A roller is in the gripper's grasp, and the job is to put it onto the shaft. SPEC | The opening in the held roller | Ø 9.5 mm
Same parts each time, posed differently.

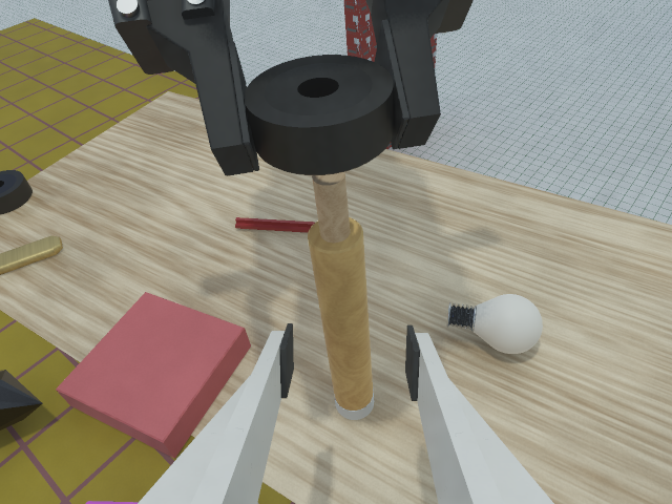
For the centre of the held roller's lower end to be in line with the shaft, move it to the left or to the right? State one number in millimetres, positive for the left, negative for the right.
-0.1
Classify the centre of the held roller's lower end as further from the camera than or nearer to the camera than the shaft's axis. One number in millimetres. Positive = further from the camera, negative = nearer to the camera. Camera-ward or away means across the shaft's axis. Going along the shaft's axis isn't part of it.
-0.1
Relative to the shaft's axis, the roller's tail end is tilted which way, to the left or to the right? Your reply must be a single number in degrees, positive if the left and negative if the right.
-0.1
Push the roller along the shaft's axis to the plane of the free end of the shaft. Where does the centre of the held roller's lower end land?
(328, 175)

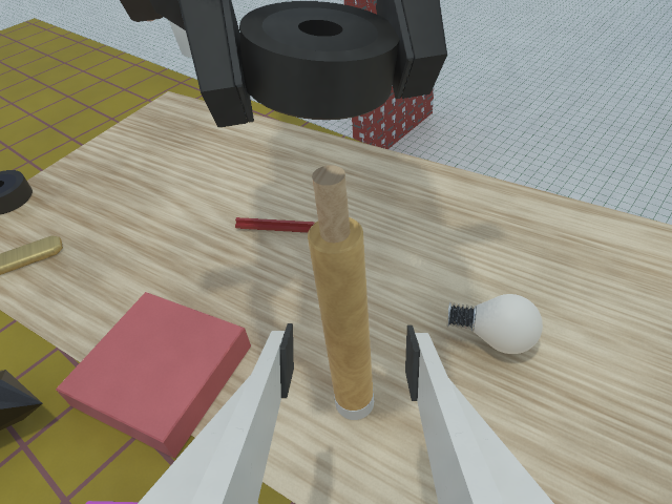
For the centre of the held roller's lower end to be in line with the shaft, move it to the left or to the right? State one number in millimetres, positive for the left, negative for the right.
-0.1
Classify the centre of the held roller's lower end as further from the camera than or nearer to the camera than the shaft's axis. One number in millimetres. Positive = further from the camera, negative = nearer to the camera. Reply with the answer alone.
1.8
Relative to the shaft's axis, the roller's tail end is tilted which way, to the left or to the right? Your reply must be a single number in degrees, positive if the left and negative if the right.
-9.2
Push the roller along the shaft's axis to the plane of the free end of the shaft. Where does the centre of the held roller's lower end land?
(327, 171)

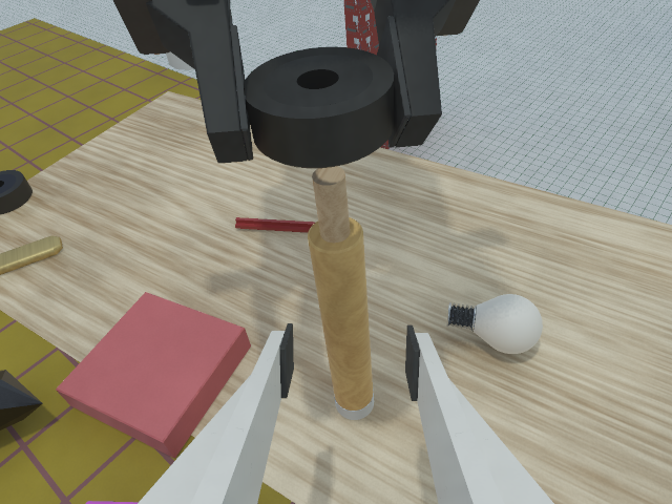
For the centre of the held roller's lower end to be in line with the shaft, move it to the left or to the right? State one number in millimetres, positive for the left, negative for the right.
0.0
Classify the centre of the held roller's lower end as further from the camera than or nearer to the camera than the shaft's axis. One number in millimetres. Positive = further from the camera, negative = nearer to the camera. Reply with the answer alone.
-0.3
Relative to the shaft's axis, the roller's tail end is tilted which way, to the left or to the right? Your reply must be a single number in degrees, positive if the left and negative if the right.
-0.2
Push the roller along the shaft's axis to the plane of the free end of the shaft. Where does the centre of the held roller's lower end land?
(328, 175)

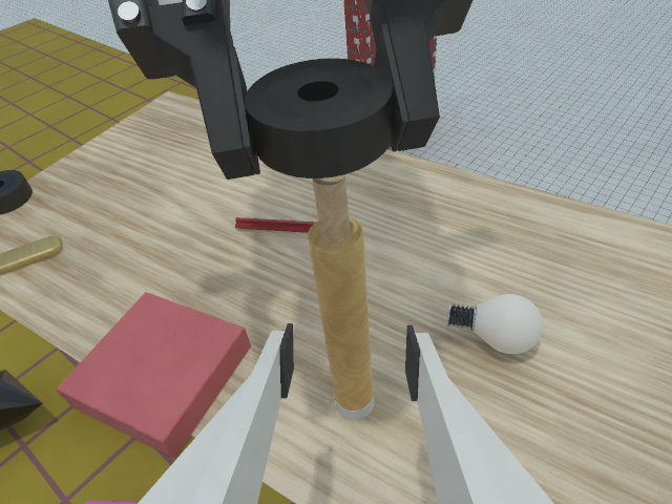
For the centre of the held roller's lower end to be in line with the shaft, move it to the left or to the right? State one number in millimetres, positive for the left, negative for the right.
-0.2
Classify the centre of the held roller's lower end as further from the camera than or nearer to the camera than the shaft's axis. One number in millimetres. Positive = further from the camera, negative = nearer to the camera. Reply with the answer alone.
0.2
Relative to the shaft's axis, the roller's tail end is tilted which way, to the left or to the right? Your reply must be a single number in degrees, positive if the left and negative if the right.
0.1
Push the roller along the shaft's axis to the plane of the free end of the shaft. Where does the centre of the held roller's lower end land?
(327, 174)

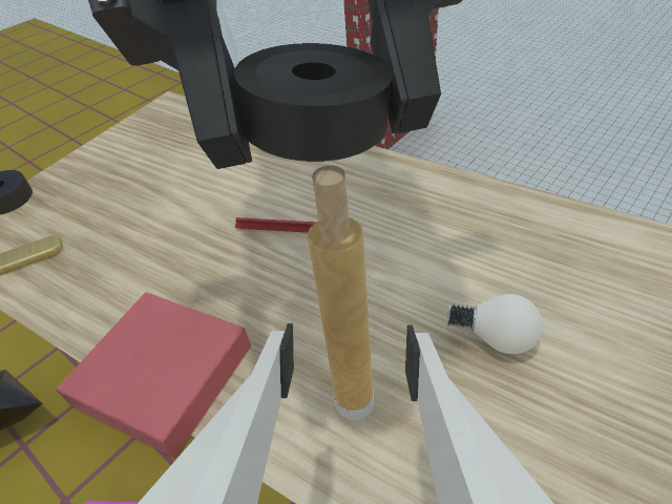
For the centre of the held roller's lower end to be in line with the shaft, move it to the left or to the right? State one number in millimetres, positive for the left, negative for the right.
-2.1
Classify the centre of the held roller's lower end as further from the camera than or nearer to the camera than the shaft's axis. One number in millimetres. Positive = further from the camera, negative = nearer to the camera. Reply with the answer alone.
-3.7
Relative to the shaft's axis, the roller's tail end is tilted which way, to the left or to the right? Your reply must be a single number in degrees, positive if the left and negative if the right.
-6.7
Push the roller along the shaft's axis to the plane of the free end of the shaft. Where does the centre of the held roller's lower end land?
(321, 184)

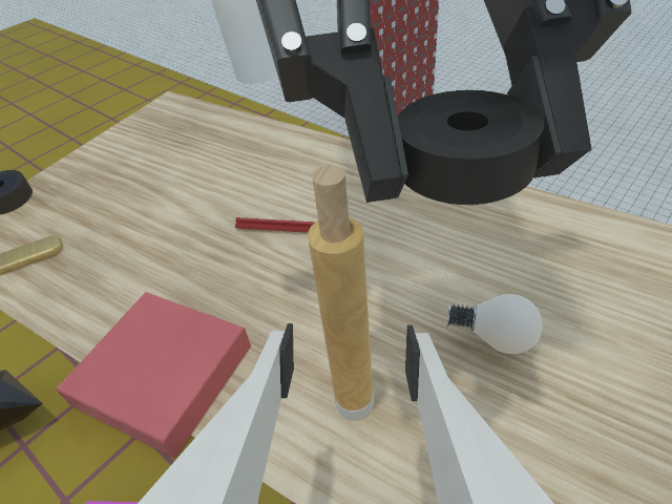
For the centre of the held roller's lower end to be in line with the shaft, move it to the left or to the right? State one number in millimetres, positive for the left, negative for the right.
34.5
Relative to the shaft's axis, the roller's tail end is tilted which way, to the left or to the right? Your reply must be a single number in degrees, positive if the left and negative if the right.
1.1
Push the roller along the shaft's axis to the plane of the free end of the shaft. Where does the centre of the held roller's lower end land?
(463, 170)

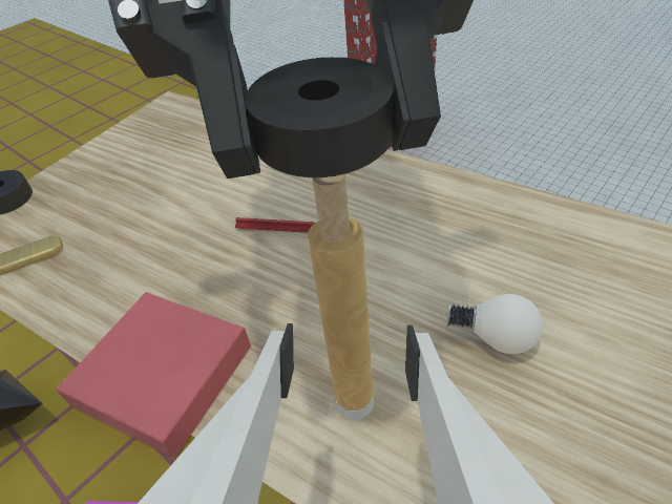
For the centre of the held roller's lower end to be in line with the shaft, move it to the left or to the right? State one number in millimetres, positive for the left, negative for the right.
0.0
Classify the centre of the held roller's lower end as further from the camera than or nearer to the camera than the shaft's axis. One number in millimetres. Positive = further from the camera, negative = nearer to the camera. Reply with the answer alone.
0.0
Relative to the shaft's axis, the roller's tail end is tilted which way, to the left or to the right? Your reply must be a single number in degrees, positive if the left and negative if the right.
0.0
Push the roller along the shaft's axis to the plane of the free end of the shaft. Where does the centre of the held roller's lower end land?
(328, 175)

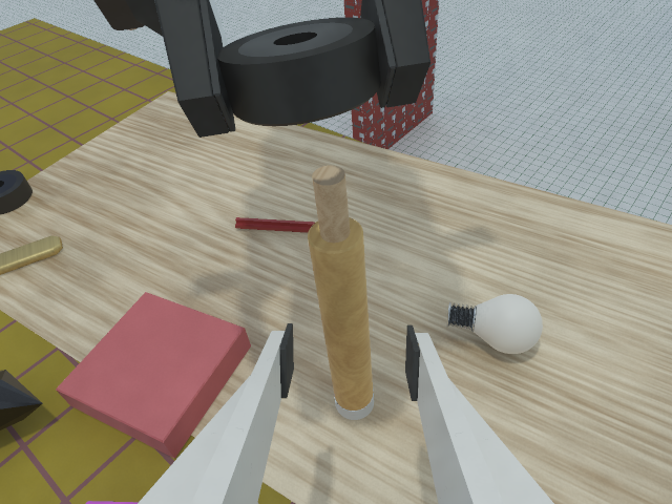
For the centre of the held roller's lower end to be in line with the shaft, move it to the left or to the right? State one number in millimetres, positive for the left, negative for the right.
-2.9
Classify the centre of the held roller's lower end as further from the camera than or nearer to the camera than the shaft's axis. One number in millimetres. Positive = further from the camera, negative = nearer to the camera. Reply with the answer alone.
-1.4
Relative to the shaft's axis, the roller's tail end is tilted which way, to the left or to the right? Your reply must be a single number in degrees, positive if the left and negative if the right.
3.7
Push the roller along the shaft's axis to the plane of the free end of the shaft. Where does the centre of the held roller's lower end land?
(317, 179)
